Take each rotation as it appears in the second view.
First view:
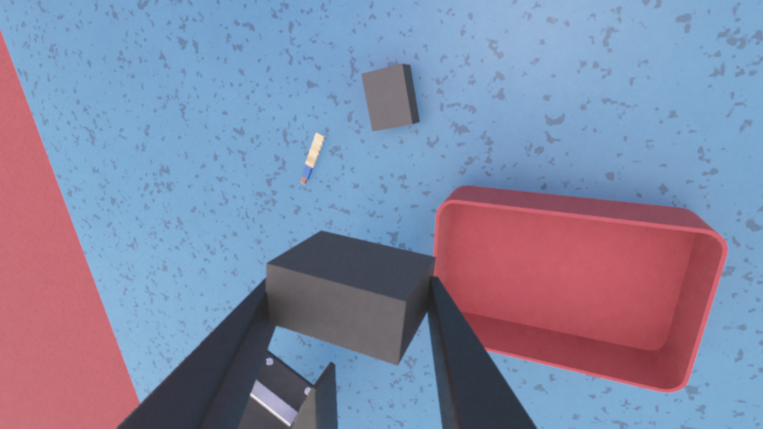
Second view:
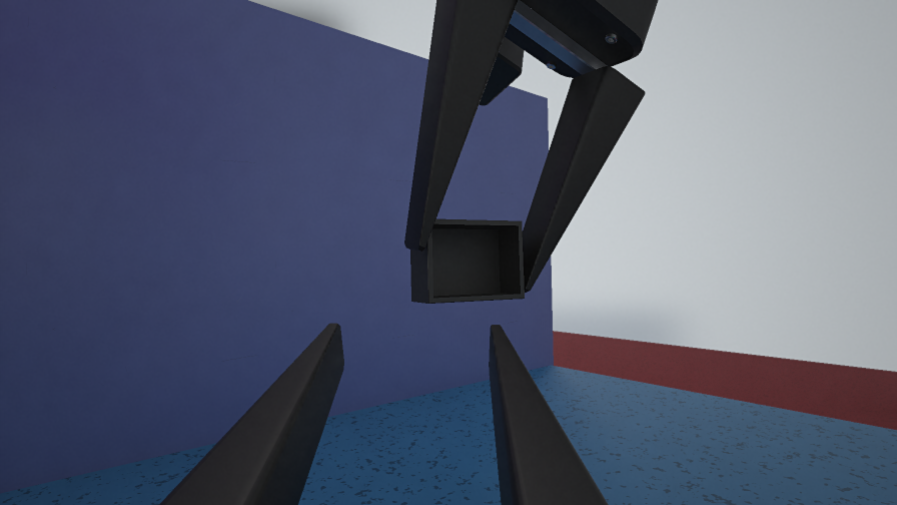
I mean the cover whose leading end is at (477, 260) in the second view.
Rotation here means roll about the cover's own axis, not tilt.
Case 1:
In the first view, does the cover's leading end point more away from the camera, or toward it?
Away

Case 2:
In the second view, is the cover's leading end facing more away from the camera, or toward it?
Toward

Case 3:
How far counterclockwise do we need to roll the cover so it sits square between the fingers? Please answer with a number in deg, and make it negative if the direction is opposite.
-20
